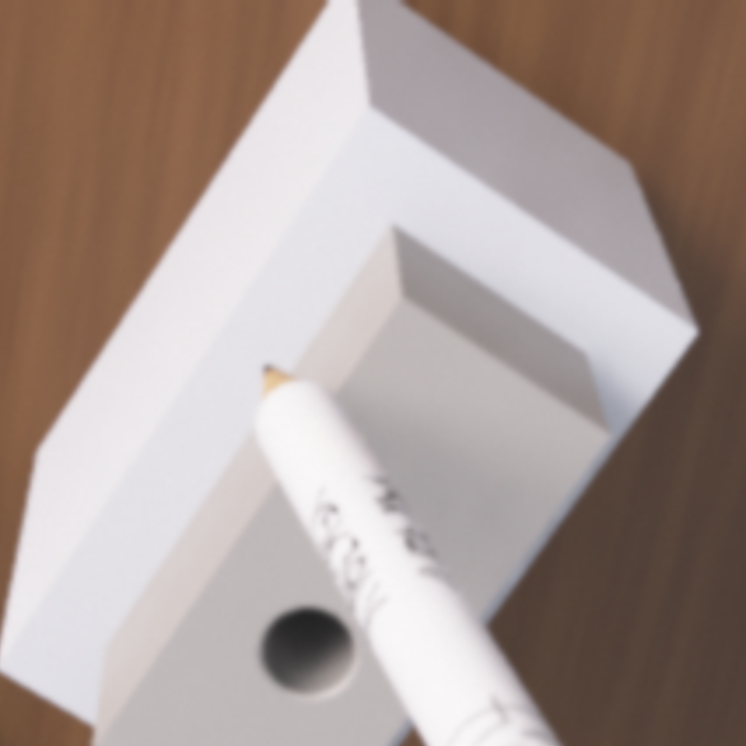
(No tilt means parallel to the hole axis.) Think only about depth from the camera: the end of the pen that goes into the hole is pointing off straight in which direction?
Toward the camera
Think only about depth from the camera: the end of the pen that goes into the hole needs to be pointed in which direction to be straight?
Away from the camera
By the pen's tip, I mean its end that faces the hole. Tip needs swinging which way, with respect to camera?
Away from the camera.
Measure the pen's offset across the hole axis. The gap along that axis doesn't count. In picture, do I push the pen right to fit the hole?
Yes
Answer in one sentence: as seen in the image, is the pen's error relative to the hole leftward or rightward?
Its error is leftward.
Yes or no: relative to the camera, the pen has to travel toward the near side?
No
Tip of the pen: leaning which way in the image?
Left
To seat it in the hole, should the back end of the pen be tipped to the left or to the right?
left
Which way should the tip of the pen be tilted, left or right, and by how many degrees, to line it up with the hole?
Right, 10.9 degrees
